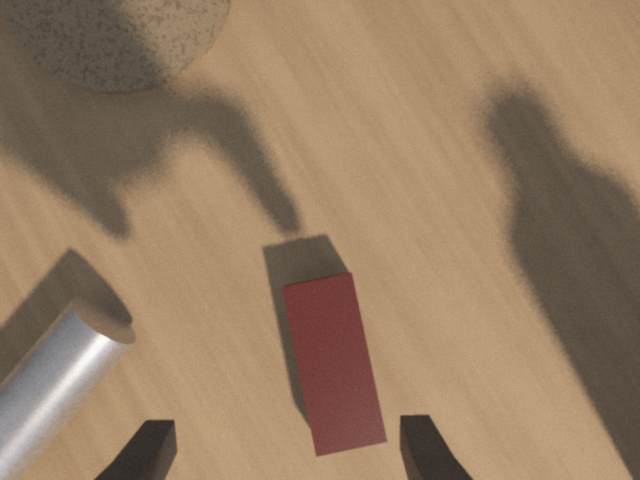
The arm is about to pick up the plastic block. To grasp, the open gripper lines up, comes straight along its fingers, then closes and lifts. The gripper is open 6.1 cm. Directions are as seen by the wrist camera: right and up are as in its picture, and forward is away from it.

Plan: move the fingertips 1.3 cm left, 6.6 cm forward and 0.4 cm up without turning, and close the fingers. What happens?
A finger hits the plastic block on the way in.
